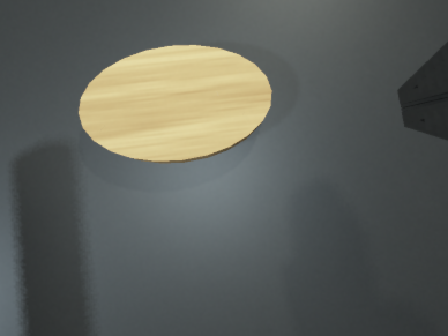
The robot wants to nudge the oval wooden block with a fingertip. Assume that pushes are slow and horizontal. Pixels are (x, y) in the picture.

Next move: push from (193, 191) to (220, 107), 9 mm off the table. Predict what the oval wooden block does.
It slides, and turns counterclockwise by about 35° (seen from above).
